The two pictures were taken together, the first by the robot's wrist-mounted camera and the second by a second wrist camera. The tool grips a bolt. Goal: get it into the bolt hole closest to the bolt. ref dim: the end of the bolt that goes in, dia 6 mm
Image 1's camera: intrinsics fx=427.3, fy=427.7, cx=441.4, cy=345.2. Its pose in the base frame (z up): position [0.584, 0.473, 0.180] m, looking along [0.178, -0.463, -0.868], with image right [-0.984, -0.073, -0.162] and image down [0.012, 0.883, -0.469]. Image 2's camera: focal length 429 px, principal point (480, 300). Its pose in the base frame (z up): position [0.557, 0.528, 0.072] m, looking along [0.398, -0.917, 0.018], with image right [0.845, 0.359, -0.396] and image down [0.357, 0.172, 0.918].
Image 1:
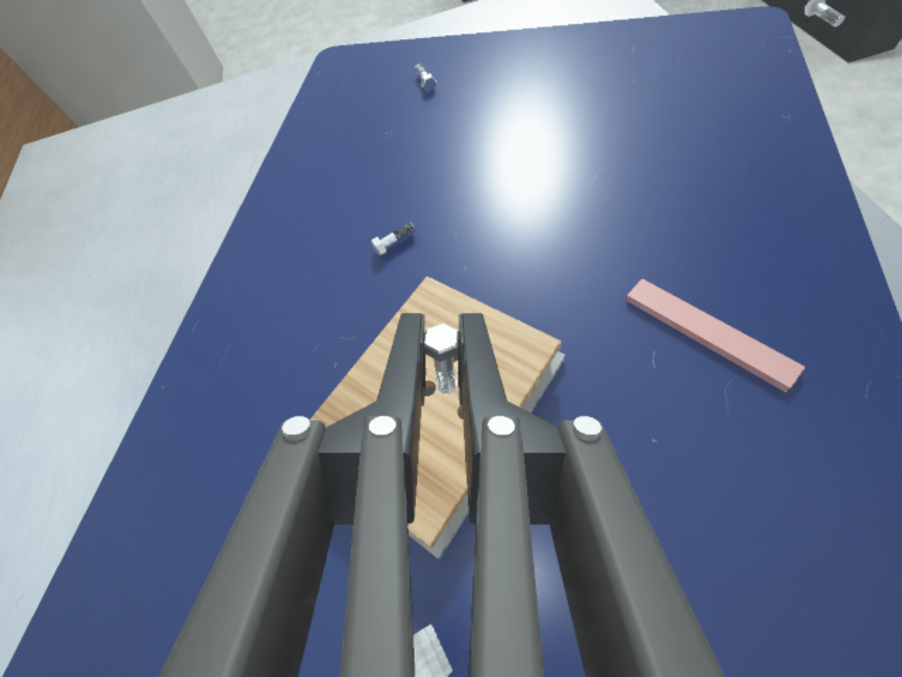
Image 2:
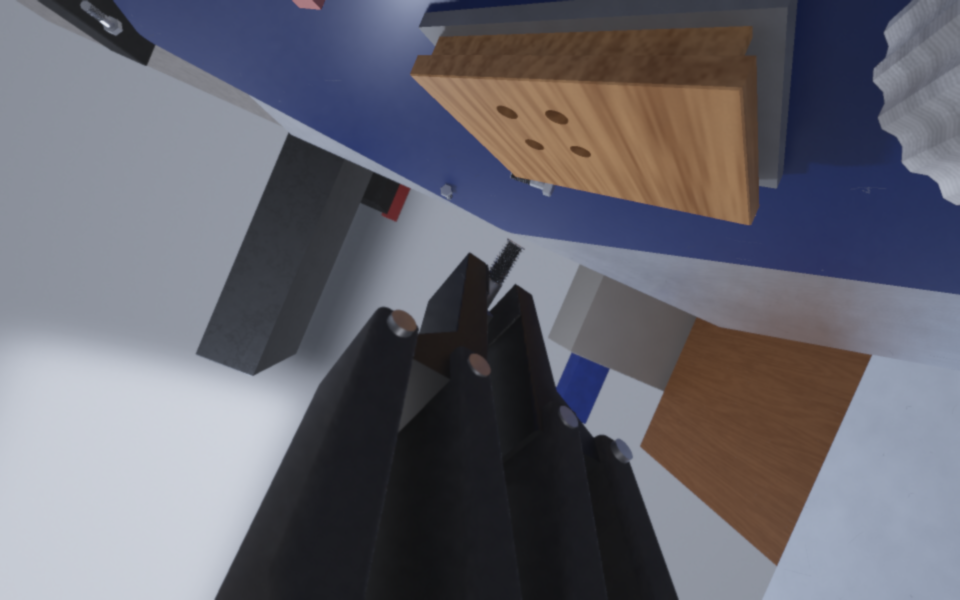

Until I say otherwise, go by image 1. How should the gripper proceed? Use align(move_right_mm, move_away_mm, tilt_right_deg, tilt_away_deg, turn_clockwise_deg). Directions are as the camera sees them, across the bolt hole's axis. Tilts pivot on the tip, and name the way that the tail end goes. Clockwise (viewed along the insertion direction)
align(3.4, 3.9, -8, -8, 0)
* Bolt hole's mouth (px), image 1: (466, 411)
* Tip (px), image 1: (446, 387)
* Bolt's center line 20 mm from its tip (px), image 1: (442, 347)
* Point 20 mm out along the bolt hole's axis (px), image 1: (459, 392)
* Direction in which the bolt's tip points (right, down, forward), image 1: [0.07, 0.63, 0.78]
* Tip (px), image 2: (516, 243)
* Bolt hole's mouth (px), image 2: (556, 117)
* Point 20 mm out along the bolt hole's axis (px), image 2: (528, 183)
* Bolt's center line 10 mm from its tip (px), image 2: (497, 274)
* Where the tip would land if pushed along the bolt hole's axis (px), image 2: (571, 116)
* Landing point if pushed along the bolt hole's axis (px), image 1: (461, 423)
